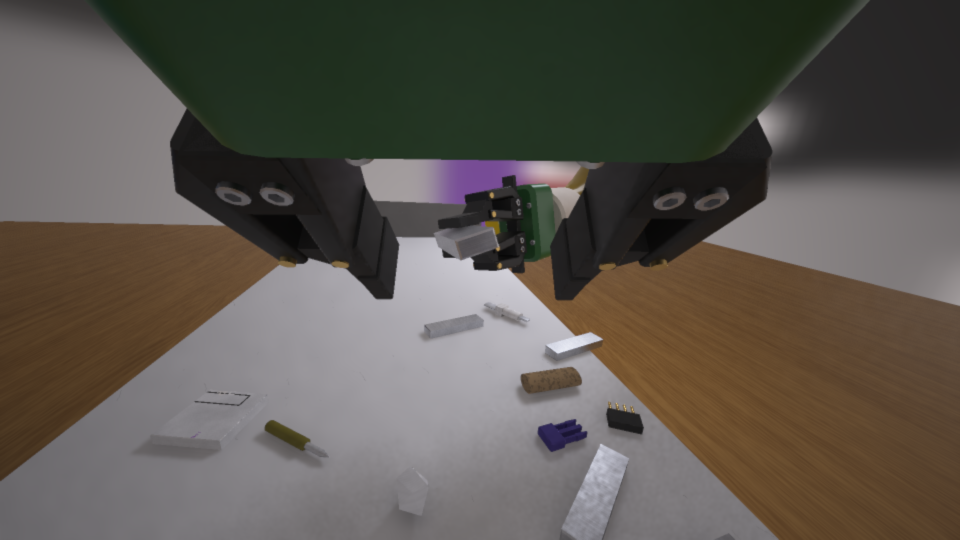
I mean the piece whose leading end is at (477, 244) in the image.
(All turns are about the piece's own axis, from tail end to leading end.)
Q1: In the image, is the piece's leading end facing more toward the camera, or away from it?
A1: toward

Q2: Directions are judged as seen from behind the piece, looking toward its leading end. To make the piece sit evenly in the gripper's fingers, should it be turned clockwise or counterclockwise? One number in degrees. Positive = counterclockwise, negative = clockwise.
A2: +10.1
